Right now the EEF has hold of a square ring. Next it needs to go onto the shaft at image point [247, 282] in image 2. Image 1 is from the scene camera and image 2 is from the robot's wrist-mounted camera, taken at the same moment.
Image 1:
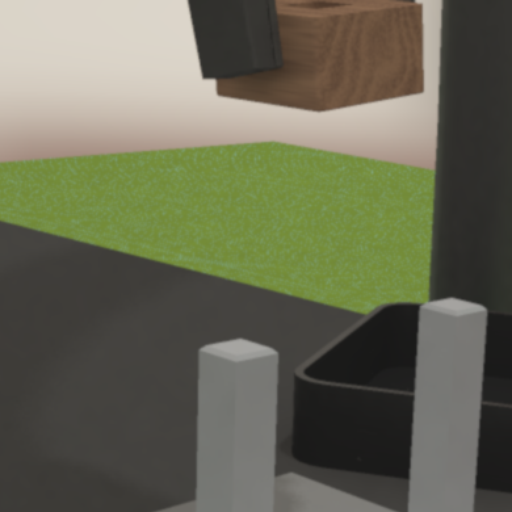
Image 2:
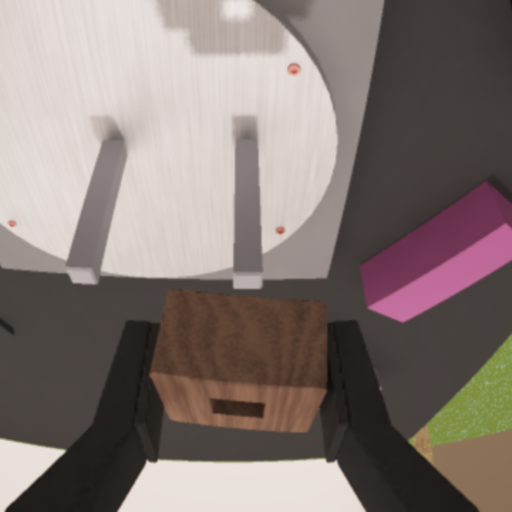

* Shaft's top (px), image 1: x=453, y=304
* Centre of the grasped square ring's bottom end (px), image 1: x=320, y=94
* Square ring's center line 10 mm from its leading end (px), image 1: x=319, y=44
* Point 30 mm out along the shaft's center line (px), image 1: x=463, y=151
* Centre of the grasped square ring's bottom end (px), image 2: x=246, y=331
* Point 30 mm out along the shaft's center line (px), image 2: x=248, y=368
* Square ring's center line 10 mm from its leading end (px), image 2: x=241, y=373
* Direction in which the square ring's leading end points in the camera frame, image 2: [0.10, -0.65, 0.75]
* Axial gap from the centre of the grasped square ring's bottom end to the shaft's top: 36.6 mm
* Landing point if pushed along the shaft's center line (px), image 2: x=245, y=204
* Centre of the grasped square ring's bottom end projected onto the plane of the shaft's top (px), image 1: x=314, y=269
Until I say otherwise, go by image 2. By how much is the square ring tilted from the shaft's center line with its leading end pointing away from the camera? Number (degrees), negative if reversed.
0
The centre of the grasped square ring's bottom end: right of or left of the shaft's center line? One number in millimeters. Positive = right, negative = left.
-0.5
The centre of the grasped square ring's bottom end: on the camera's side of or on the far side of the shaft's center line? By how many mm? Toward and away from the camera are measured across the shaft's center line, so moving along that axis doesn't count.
Camera's side, 38.1 mm
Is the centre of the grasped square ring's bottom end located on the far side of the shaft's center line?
No
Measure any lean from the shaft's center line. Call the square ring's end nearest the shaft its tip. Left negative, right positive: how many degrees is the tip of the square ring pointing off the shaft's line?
6°
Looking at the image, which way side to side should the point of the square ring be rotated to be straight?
Left
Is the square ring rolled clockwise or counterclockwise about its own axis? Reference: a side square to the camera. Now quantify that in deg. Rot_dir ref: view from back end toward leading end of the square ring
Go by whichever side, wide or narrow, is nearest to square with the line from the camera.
Counterclockwise, 2 degrees
